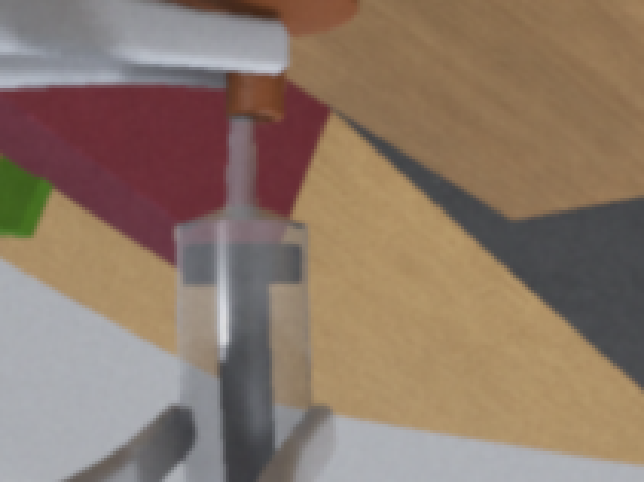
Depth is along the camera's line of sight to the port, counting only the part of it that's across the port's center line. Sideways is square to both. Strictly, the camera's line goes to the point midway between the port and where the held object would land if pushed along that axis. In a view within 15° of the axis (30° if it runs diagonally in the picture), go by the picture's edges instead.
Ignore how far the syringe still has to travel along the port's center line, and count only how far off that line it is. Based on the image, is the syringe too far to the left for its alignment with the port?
Yes
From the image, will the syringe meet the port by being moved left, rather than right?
No
